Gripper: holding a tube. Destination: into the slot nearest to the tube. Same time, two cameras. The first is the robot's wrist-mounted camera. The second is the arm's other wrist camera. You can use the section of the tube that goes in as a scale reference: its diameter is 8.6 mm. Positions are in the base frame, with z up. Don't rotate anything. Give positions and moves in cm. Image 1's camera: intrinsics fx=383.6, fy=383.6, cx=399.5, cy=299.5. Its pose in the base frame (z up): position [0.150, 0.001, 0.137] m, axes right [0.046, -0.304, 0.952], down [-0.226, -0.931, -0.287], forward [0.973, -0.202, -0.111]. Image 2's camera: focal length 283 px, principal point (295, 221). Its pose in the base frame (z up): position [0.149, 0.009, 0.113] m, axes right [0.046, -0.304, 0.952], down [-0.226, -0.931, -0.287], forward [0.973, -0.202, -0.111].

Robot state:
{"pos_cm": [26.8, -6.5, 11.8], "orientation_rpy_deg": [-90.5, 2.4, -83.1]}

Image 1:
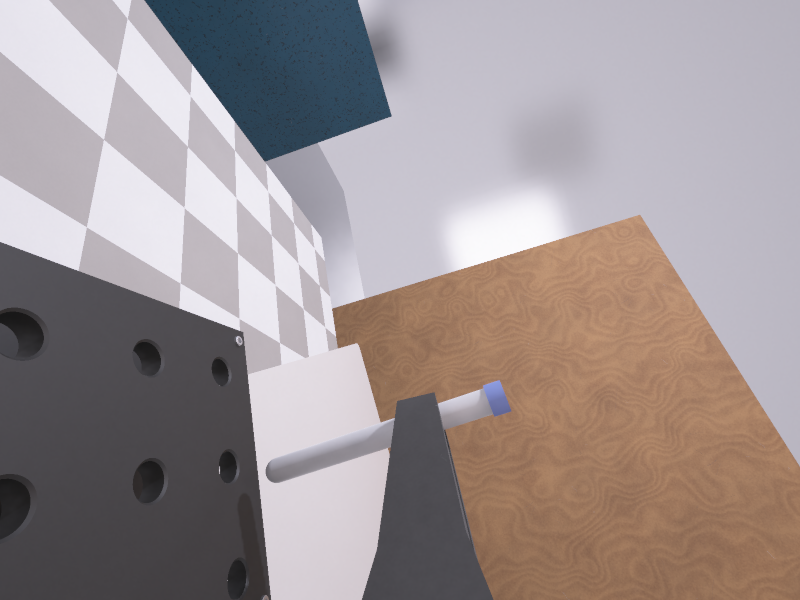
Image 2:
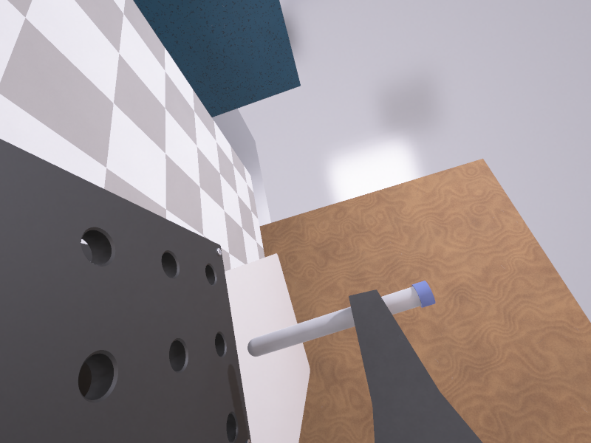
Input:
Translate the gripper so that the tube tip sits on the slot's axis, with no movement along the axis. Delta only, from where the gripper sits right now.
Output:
[-0.2, 0.7, 0.0]

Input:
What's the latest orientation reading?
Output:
[-90.5, 2.4, -83.1]

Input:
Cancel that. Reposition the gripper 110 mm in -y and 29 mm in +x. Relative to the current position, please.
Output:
[2.9, -11.0, 0.0]
